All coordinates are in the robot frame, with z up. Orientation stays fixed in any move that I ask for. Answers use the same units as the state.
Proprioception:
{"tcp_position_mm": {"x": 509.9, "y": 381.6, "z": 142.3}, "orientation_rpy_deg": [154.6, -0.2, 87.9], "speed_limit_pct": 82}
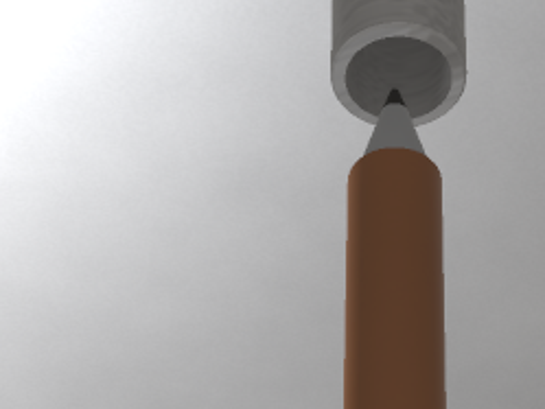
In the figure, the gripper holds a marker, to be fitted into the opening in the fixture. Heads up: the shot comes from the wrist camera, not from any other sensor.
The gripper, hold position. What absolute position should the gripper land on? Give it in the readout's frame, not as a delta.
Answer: {"x": 509.9, "y": 381.6, "z": 142.3}
